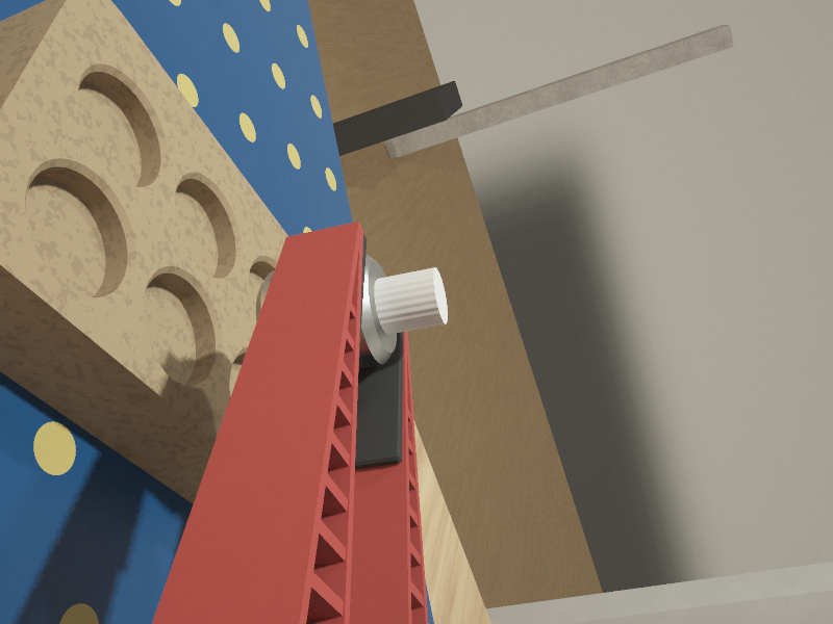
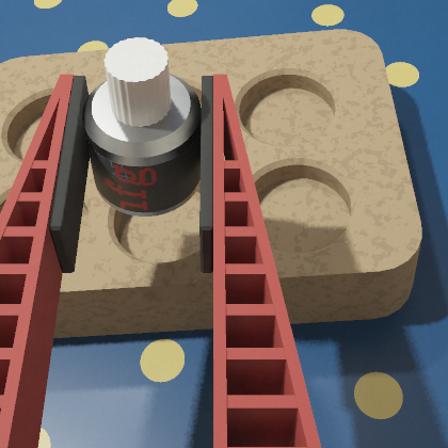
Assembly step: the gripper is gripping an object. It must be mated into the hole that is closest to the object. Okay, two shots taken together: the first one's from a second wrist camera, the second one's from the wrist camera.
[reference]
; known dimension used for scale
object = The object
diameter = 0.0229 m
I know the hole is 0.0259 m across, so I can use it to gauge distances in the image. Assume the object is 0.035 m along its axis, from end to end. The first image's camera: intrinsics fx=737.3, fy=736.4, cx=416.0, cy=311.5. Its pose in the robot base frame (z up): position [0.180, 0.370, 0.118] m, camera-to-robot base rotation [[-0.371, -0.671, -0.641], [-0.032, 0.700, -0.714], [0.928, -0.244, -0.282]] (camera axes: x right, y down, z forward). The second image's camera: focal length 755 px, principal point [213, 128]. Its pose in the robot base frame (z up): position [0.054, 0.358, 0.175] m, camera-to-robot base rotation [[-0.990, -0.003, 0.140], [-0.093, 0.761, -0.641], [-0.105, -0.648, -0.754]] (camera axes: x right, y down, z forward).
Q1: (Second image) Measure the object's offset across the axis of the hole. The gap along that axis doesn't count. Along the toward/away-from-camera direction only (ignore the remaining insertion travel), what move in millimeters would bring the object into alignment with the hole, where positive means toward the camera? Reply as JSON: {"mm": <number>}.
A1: {"mm": -6.5}
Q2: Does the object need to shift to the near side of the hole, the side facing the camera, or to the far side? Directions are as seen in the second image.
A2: far
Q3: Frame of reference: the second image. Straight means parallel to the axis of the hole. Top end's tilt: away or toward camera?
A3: toward
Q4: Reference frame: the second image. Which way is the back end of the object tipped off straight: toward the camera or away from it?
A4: The back end is tipped toward the camera.
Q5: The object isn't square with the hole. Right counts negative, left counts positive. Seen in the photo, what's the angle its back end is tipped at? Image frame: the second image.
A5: -6°
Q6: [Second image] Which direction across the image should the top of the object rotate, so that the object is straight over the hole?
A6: Left
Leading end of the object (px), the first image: [276, 326]
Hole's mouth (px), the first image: [186, 327]
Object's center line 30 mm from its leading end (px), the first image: [415, 300]
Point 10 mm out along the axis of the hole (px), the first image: [224, 316]
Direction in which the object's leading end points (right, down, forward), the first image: [-0.96, 0.18, 0.21]
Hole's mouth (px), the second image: [164, 213]
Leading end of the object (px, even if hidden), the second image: [149, 177]
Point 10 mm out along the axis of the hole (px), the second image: [158, 189]
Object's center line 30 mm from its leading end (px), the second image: [138, 79]
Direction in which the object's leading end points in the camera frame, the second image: [0.00, 0.65, 0.76]
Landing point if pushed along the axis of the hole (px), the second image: [165, 236]
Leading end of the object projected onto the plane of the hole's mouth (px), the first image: [181, 352]
